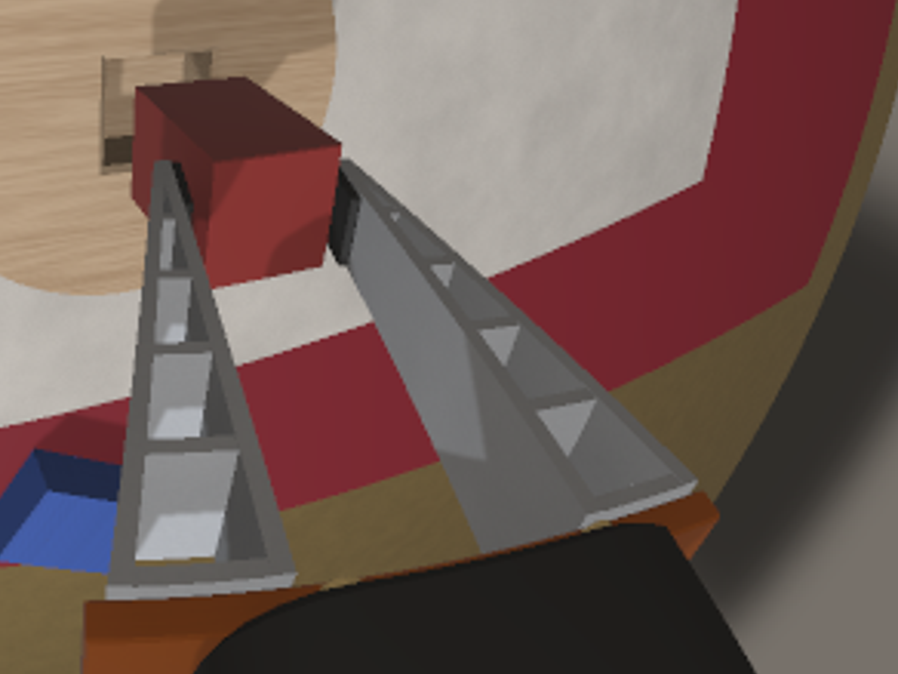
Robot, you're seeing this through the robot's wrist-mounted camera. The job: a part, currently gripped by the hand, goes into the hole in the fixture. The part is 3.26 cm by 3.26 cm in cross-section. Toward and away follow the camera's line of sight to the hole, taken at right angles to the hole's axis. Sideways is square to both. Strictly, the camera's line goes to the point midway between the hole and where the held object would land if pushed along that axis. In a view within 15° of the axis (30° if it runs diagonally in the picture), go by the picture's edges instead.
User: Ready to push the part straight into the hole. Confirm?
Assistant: Yes. It's lined up and straight, so push it straight in.
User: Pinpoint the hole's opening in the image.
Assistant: (160, 111)
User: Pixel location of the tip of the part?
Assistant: (187, 136)
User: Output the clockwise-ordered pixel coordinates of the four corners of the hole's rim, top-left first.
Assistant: (108, 61), (215, 52), (207, 156), (105, 169)
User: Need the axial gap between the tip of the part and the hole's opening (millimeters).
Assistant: 19.9
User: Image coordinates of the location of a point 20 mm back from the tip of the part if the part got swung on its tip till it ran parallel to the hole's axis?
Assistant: (218, 165)
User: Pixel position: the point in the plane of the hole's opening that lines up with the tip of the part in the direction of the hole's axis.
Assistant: (160, 110)
